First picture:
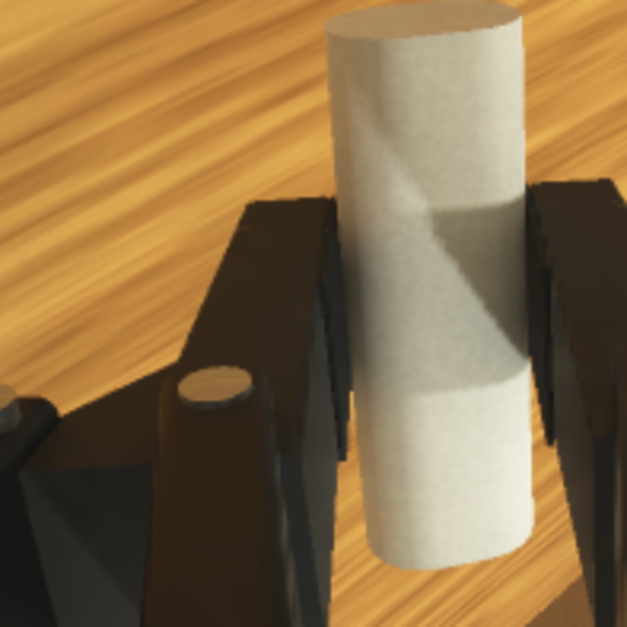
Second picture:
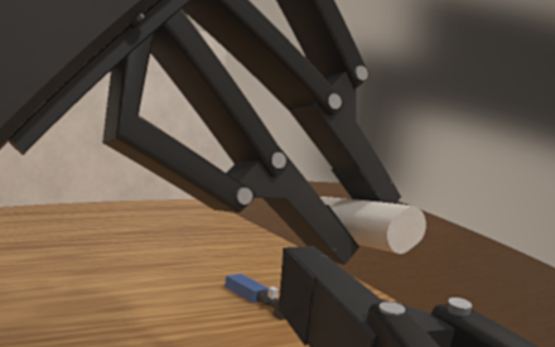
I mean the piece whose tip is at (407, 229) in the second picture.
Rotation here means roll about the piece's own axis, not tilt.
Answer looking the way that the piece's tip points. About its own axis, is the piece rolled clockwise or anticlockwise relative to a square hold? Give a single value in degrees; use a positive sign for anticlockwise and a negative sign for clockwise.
13
